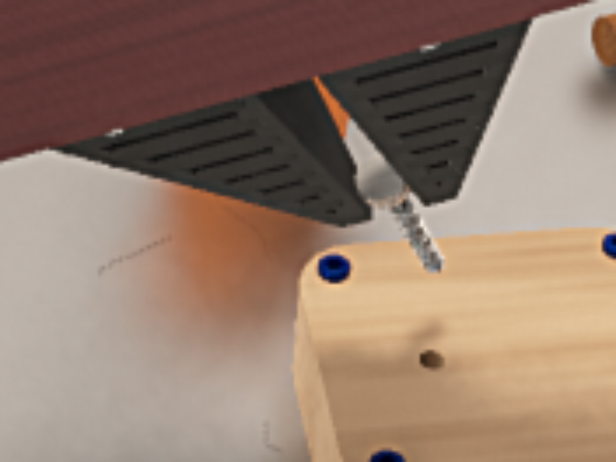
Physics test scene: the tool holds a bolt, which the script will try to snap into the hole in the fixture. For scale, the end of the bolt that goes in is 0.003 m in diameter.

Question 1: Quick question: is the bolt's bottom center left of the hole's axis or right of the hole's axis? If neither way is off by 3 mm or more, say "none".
none
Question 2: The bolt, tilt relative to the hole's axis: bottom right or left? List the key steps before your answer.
Bottom at (434, 264)
20 mm back along its center line: (393, 194)
If it were straight, that would be at (450, 151)
The difference has a component of 50.5 px left
At about 7.75 px/mm, that's 50.5 / 7.75 = 6.5 mm
Its top leans asin(6.5 / 20) = 19° that way, so its bottom points right
=> right
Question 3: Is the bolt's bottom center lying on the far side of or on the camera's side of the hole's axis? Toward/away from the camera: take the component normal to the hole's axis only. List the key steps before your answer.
Bottom at (434, 264), hole at (432, 359)
Gap along the axis ≈ 11.2 mm
Pushed straight in, it lands at (426, 322)
Its miss has a component of 35.6 px away from the camera
Scale that way ≈ 5.11 px/mm
Offset = 35.6 / 5.11 = 7.0 mm
=> far side
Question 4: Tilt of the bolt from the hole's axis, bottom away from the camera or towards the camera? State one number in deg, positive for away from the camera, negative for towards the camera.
+22
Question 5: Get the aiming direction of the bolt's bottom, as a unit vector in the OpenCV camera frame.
[0.30, 0.53, 0.79]
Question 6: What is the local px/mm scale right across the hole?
7.3
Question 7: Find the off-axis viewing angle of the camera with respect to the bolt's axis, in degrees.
31
